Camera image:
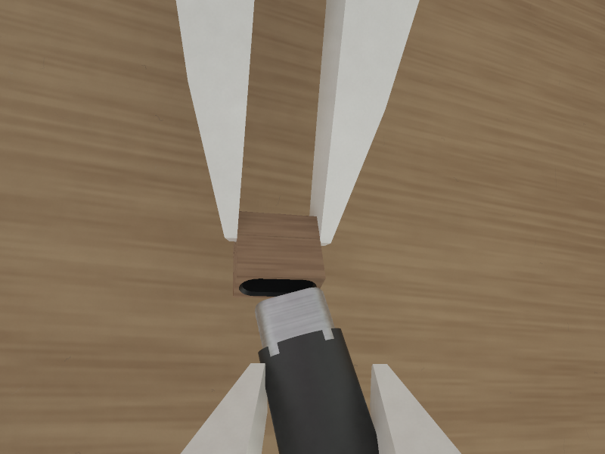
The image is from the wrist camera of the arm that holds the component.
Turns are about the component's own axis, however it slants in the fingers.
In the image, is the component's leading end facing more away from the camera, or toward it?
Away
